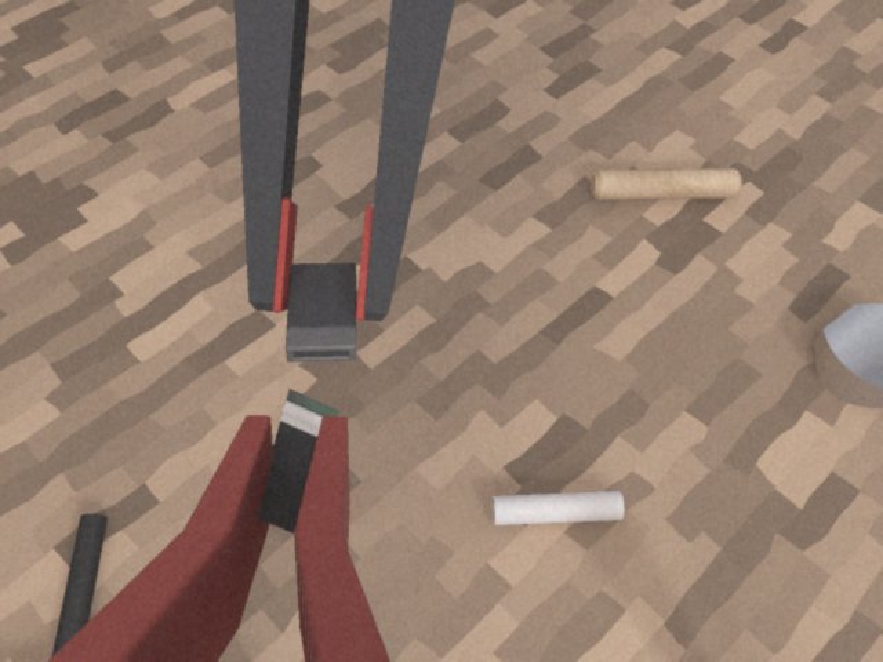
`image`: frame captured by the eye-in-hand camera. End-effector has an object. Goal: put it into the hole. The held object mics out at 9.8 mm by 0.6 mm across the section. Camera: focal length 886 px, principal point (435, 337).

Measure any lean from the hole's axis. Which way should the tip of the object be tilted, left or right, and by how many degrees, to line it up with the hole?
Left, 6 degrees
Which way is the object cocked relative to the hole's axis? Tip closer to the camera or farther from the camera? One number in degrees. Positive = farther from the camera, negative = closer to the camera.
21
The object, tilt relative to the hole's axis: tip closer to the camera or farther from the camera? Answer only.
Farther
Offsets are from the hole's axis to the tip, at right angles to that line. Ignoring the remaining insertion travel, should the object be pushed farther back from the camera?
Yes.
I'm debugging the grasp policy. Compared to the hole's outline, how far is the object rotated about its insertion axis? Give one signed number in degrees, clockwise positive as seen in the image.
28°
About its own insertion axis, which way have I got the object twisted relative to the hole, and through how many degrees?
Clockwise, through 28 degrees.
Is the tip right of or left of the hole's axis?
Left
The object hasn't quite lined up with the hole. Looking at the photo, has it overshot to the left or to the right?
It has overshot to the left.
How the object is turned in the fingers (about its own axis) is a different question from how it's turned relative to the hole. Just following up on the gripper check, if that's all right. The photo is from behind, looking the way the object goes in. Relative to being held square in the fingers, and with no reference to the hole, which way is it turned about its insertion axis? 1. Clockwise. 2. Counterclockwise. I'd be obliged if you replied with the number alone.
1
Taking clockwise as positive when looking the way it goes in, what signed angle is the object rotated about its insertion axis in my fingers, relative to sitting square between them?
29°
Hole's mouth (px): (321, 355)
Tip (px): (313, 400)
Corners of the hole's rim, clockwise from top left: (293, 352), (348, 351), (348, 357), (294, 358)
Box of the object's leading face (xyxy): [287, 388, 338, 413]
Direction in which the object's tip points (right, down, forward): [0.00, -0.49, 0.87]
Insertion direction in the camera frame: [-0.06, -0.78, 0.63]
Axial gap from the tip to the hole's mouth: 19.4 mm
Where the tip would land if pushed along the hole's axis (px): (316, 318)
